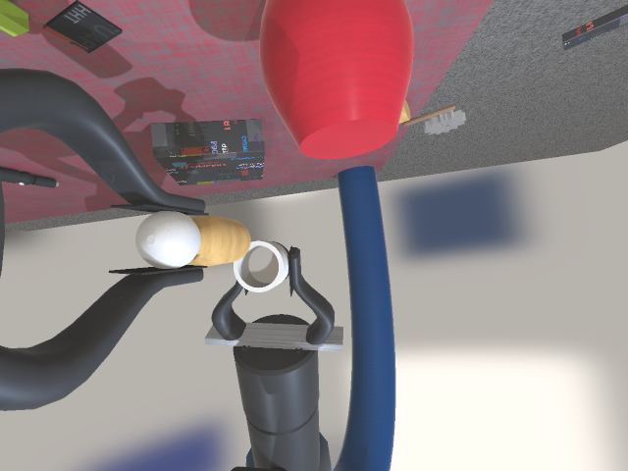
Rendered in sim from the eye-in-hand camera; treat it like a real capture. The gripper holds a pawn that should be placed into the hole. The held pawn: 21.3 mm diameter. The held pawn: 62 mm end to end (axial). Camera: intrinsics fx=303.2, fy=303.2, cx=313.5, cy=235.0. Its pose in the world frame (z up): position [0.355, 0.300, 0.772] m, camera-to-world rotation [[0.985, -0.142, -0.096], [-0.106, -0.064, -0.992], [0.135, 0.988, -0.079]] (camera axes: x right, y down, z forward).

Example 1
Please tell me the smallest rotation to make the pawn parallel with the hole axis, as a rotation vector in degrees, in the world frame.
[0, 0, 0]
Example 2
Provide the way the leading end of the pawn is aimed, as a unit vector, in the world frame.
[0.00, -1.00, -0.04]
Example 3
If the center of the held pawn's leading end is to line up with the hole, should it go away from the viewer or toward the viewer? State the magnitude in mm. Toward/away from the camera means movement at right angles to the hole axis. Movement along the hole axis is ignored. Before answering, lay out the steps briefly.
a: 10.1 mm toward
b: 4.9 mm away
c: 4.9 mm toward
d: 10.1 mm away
Leading end at (230, 240), hole at (258, 266)
Gap along the axis ≈ 8.9 mm
Pushed straight in, it lands at (236, 240)
Its miss has a component of 18.8 px away from the viewer
Scale that way ≈ 1.86 px/mm
Offset = 18.8 / 1.86 = 10.1 mm
=> a
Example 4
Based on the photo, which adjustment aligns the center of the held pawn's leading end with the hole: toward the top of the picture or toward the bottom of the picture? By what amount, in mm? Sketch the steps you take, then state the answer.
Leading end at (230, 240), hole at (258, 266)
Gap along the axis ≈ 8.9 mm
Pushed straight in, it lands at (236, 240)
Its miss has a component of 28.1 px toward the top of the picture
Scale that way ≈ 1.91 px/mm
Offset = 28.1 / 1.91 = 14.7 mm
=> down, 14.7 mm
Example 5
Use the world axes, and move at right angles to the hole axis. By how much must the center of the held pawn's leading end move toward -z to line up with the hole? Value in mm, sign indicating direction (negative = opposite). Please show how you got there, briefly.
Move toward the bottom of the picture ≈ 14.7 mm, along [-0.03, -0.04, 1.00]
Move away from the viewer ≈ -10.1 mm, along [-1.00, 0.00, -0.03]
z: 14.7 × 1.0 + -10.1 × -0.03 = 15.0 mm
=> -15.0
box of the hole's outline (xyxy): [237, 245, 278, 287]
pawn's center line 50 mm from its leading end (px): (173, 239)
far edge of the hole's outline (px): (237, 268)
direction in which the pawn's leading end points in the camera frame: [0.10, 0.02, 0.99]
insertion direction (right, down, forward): [0.10, 0.02, 0.99]
